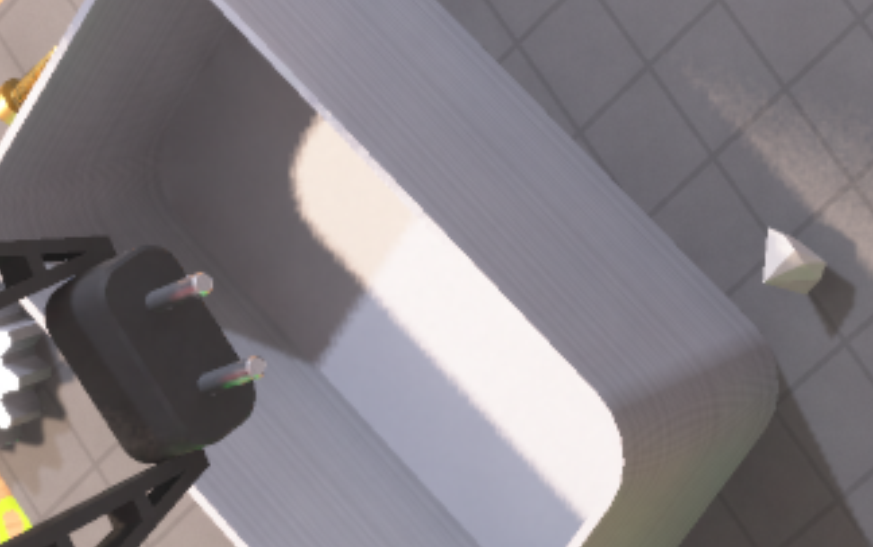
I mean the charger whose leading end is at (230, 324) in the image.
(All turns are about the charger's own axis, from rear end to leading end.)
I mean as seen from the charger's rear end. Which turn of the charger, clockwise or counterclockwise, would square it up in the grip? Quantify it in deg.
10° counterclockwise

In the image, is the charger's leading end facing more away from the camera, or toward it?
toward
